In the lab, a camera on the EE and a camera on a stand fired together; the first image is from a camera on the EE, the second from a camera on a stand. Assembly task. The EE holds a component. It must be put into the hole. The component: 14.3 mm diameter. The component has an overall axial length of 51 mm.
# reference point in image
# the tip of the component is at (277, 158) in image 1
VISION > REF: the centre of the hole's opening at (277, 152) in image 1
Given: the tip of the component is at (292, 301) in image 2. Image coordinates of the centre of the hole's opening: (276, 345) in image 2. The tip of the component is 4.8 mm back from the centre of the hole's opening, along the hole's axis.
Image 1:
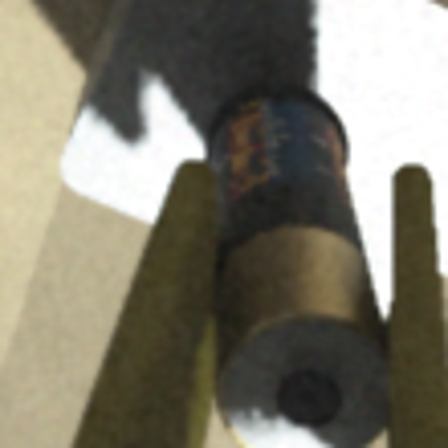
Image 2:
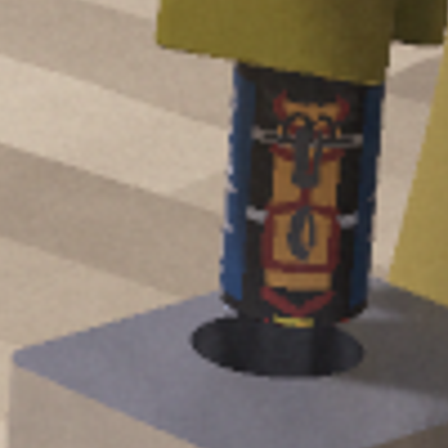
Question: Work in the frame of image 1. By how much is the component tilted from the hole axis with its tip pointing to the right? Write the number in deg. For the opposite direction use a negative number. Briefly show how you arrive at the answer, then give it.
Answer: Tip at (277, 158)
50 mm back along its center line: (308, 395)
If it were straight, that would be at (306, 394)
The difference has a component of 1.9 px to the right
At about 13.08 px/mm, that's 1.9 / 13.08 = 0.1 mm
Its back end leans asin(0.1 / 50) = 0° that way
Answer: 0
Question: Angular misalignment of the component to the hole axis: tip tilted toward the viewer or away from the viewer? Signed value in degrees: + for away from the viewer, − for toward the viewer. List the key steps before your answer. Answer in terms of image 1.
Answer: Tip at (277, 158)
50 mm back along its center line: (308, 395)
If it were straight, that would be at (306, 394)
The difference has a component of 1.0 px away from the viewer
At about 11.02 px/mm, that's 1.0 / 11.02 = 0.1 mm
Its back end leans asin(0.1 / 50) = 0° that way
Answer: 0
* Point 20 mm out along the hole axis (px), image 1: (286, 225)
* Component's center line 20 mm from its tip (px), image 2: (307, 106)
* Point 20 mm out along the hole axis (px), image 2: (291, 151)
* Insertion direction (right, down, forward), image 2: [-0.02, 0.95, 0.31]
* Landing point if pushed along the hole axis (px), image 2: (289, 347)
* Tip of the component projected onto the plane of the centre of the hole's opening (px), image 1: (275, 142)
